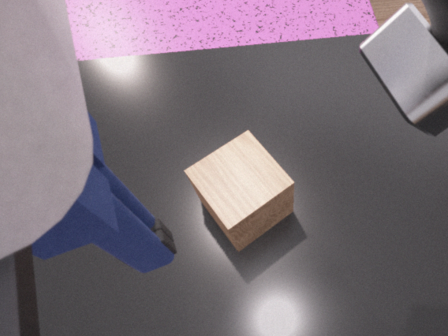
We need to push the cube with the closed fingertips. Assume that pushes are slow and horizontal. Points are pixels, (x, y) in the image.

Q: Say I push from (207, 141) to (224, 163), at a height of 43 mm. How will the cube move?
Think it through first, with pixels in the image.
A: In the image, it goes mostly down.
The center of mass is at (243, 192). Projected to the push's height, it's at (240, 183).
The push's line passes through the center of mass.
Pushing down, through the center of mass, slides it with almost no turn.
Answer: It slides along with almost no turn.
